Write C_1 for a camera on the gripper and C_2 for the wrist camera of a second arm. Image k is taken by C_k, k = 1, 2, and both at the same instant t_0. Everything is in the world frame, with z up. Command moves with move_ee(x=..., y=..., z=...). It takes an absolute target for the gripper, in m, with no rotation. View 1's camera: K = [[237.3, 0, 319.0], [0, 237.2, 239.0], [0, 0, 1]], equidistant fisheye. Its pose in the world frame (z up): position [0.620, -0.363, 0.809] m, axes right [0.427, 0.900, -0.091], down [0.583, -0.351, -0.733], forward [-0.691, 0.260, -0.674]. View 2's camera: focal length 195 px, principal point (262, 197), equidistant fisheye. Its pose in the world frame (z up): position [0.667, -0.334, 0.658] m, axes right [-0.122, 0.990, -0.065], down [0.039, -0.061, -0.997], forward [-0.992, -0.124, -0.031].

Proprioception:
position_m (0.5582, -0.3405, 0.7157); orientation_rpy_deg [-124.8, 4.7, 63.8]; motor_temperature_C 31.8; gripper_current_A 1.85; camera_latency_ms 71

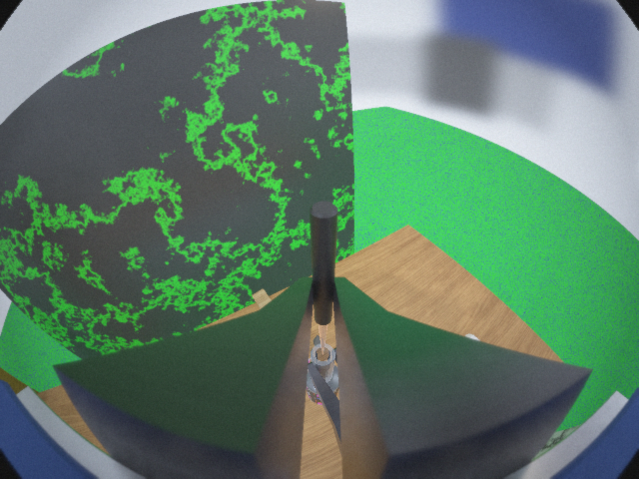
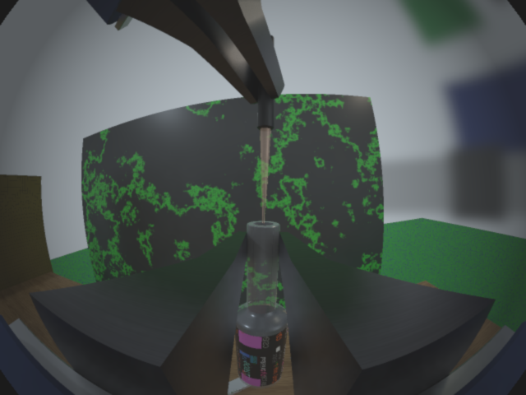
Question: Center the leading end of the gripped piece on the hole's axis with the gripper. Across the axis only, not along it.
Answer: move_ee(x=0.5582, y=-0.3405, z=0.7157)
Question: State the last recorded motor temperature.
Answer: 31.8 C
